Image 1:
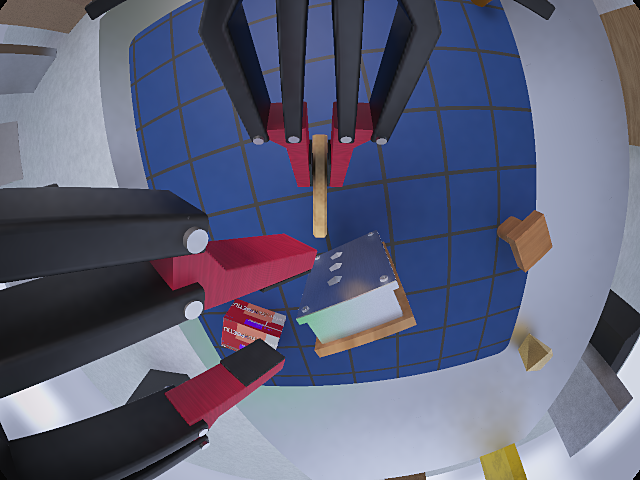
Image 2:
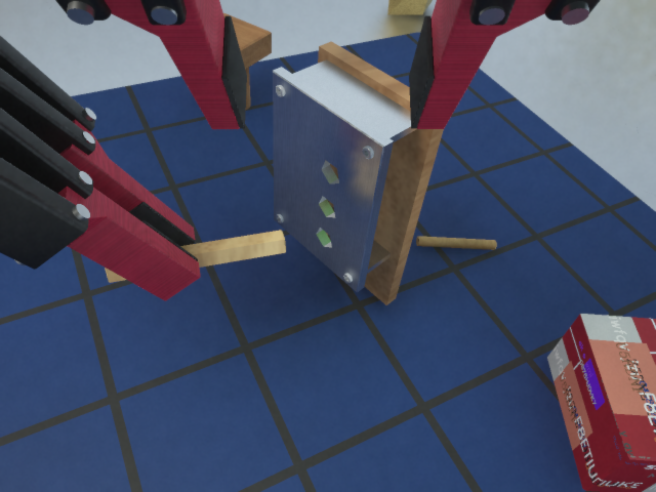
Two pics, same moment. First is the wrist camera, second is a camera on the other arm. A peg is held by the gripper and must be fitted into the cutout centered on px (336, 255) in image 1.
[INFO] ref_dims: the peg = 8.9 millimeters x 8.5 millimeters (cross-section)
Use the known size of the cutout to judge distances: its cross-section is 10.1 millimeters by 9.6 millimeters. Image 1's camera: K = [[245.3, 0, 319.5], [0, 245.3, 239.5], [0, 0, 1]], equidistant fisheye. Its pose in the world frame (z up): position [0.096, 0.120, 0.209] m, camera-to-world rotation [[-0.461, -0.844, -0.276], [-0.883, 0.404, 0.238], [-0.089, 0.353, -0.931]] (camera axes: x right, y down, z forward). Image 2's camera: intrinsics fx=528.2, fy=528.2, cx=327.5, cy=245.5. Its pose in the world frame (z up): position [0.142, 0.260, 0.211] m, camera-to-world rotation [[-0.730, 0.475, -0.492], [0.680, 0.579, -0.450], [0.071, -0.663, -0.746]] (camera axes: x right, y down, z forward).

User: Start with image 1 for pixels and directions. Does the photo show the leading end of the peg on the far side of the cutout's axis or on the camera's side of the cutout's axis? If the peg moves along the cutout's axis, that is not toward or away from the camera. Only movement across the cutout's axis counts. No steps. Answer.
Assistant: camera's side
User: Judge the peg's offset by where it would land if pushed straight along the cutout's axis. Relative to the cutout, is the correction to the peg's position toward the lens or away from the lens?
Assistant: Away from the lens
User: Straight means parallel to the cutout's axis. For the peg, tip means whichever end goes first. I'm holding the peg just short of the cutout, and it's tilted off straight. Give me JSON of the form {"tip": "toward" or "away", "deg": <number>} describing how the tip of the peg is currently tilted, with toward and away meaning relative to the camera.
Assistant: {"tip": "away", "deg": 5.9}
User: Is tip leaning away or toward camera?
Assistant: away
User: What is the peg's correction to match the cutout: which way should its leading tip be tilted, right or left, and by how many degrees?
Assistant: Right, 26.9 degrees
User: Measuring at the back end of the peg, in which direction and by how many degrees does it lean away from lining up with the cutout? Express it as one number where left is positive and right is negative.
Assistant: -26.9°
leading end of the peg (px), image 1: [320, 235]
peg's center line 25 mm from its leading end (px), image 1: [320, 197]
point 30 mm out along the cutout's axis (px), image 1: [317, 219]
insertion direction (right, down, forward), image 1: [0.46, 0.84, 0.28]
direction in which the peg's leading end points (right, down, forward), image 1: [0.00, 0.94, 0.34]
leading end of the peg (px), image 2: [283, 241]
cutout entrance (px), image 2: [324, 238]
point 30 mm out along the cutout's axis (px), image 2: [268, 273]
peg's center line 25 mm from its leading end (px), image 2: [218, 252]
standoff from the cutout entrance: 23 mm
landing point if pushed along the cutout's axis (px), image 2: [326, 215]
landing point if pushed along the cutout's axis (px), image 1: [335, 264]
